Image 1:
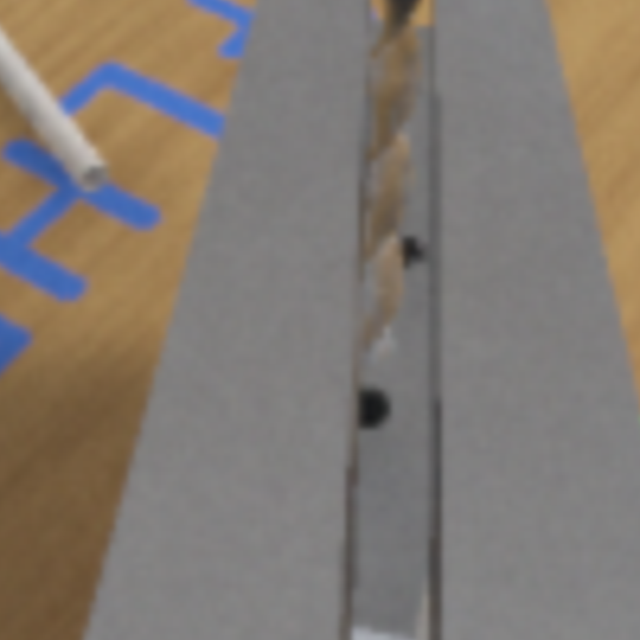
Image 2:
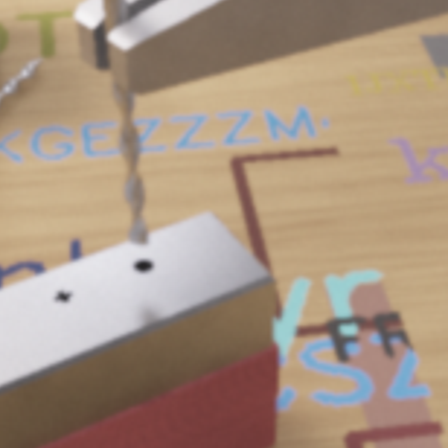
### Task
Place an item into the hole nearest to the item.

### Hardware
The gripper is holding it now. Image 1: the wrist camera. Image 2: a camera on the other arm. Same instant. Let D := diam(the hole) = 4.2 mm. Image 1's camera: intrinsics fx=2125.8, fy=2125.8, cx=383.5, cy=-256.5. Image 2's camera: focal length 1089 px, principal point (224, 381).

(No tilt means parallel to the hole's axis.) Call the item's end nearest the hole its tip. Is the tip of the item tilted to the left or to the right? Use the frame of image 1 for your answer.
The tip is tilted to the left.

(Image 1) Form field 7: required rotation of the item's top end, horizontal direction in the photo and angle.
Left, 3°
